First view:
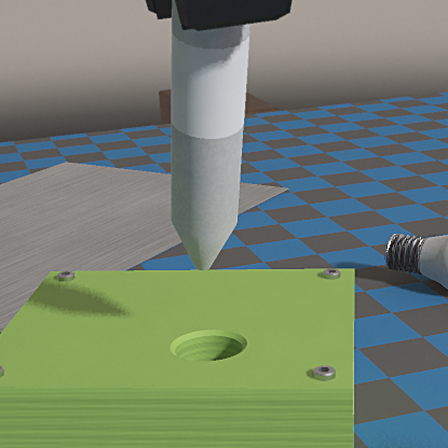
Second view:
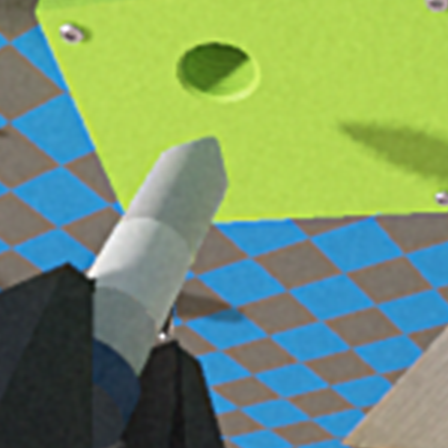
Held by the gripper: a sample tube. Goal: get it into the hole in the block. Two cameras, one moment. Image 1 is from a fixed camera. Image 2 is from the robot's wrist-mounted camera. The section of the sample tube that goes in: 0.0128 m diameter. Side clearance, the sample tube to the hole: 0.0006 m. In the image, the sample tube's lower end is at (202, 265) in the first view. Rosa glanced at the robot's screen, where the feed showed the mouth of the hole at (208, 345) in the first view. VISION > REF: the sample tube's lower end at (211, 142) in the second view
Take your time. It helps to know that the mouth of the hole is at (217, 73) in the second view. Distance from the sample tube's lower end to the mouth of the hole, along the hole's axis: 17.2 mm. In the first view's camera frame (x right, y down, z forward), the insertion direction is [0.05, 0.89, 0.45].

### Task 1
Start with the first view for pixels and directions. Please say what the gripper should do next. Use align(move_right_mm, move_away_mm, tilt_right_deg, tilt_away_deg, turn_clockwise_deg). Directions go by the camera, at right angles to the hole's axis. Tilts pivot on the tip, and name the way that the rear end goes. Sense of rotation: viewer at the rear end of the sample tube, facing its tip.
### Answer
align(0.1, -0.7, -5, 19, 0)
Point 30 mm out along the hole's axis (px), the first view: (198, 204)
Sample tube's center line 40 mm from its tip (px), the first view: (208, 81)
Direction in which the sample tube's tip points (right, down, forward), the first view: [-0.06, 0.71, 0.71]
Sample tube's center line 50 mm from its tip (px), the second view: (111, 327)
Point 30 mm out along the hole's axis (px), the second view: (201, 196)
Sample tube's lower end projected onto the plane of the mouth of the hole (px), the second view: (219, 75)
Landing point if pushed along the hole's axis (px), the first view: (208, 343)
